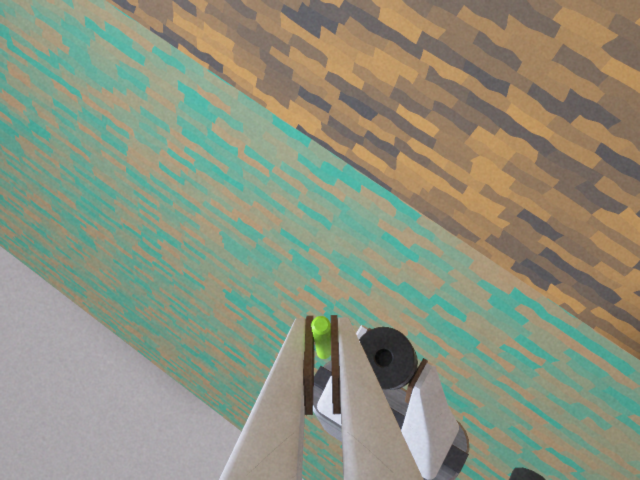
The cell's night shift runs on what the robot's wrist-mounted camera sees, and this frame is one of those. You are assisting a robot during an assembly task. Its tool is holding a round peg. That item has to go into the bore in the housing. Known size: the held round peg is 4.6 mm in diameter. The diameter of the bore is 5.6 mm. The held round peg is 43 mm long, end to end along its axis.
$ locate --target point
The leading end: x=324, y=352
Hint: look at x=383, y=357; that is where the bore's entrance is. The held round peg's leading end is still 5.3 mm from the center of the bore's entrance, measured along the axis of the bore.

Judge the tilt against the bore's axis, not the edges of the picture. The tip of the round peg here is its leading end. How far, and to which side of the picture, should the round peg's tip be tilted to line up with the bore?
11° to the right

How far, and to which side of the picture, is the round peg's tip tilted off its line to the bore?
11° to the left

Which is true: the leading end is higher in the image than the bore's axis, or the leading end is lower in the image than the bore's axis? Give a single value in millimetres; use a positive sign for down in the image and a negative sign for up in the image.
-1.6

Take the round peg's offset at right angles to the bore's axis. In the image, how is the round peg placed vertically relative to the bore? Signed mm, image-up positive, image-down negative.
+1.6 mm

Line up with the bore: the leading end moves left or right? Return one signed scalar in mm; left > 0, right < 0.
-18.0

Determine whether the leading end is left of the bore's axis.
yes

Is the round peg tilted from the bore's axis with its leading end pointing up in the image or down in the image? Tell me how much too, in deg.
down, 4°

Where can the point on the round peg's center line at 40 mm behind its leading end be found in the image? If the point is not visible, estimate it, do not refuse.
x=321, y=327

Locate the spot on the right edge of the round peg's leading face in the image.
x=329, y=352

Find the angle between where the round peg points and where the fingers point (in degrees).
43°

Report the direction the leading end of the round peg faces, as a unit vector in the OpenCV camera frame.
[0.02, 0.34, 0.94]

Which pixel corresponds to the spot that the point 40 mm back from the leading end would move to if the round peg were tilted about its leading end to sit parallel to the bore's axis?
x=291, y=339

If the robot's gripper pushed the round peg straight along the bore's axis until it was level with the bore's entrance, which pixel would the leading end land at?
x=327, y=353
